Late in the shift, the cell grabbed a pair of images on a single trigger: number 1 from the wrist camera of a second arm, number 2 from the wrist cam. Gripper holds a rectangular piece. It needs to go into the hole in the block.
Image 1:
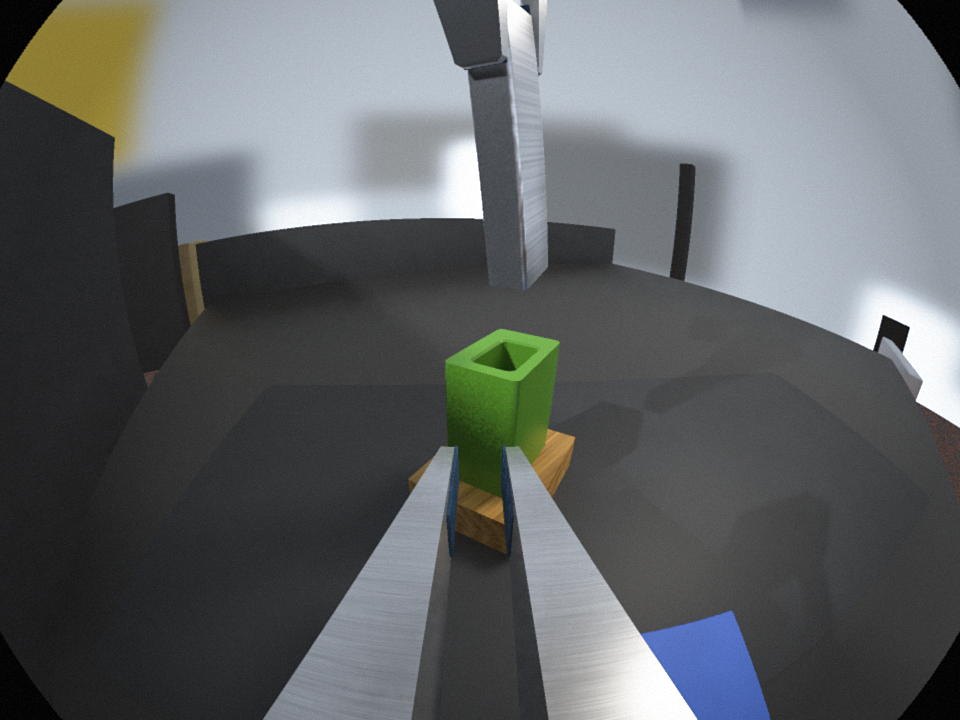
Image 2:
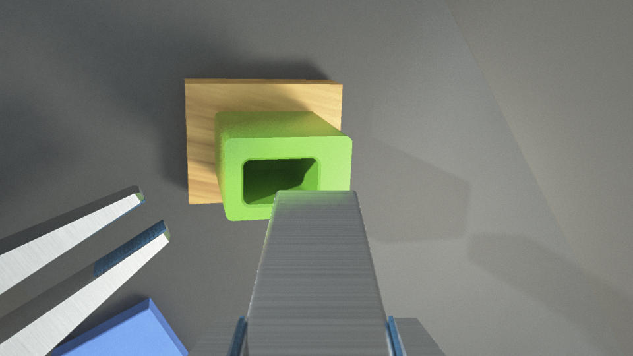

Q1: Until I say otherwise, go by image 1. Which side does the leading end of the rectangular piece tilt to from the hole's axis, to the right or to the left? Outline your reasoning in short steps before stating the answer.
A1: Leading end at (520, 274)
50 mm back along its center line: (512, 154)
If it were straight, that would be at (525, 156)
The difference has a component of 13.0 px to the left
At about 2.6 px/mm, that's 13.0 / 2.6 = 5.0 mm
Its back end leans asin(5.0 / 50) = 6° that way, so its leading end points to the right
=> right
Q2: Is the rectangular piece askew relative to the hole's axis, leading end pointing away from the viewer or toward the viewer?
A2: away
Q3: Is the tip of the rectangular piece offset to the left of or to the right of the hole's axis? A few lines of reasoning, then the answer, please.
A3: Leading end at (520, 274), hole at (507, 353)
Gap along the axis ≈ 34.0 mm
Pushed straight in, it lands at (515, 349)
Its miss has a component of 7.8 px to the right
Scale that way ≈ 2.26 px/mm
Offset = 7.8 / 2.26 = 3.5 mm
=> right
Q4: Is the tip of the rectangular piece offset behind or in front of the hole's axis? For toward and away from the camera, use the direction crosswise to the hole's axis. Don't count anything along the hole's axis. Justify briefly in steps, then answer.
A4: Image 1: leading end at (520, 274), hole at (507, 353)
Image 2: leading end at (316, 212), hole at (281, 182)
Let g be the gap along the axis, d the offset away from image 1's camera, and s the offset to the right in image 1
s ≈ 3.5 mm
In image 1 it looks 33.4 mm out along the axis: 0.92 g + 0.38 d = 33.4
In image 2 it looks 4.7 mm across the axis (right is positive): 0.99 d - 0.13 s = 4.7
Solving: g = 34.2 mm, d = 5.2 mm
=> behind
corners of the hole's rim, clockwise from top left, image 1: (470, 360), (503, 339), (540, 347), (512, 371)
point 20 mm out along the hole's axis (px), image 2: (291, 197)
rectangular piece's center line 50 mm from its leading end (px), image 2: (316, 278)
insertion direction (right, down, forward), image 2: [-0.24, -0.28, 0.93]
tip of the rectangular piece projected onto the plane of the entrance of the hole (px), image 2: (296, 184)
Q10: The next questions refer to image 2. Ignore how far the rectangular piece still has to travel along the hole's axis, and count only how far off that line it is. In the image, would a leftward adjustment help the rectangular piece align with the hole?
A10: Yes
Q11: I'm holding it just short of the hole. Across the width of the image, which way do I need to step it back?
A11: To the left.
